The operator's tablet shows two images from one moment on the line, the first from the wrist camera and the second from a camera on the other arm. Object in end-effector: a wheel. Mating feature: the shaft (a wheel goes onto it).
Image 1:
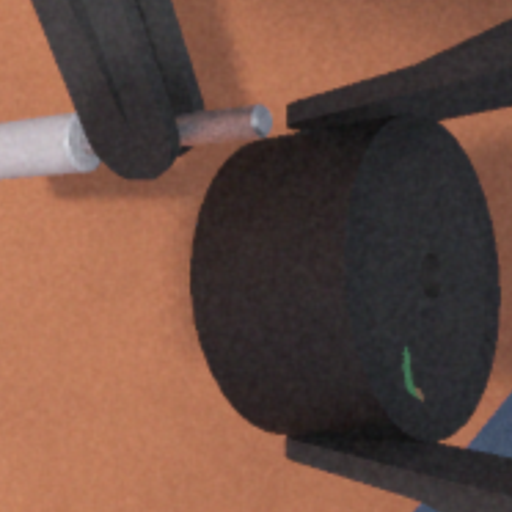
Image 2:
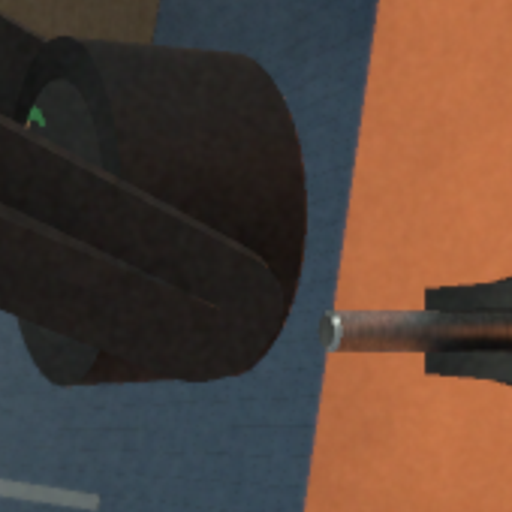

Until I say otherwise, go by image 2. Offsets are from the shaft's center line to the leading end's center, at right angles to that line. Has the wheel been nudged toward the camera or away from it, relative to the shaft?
Away from it

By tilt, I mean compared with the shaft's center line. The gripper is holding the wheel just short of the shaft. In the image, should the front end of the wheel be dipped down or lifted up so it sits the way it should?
down

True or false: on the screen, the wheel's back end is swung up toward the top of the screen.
False

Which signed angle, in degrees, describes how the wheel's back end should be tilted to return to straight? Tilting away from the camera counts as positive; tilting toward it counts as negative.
+3°

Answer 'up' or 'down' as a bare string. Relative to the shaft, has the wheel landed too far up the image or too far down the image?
up
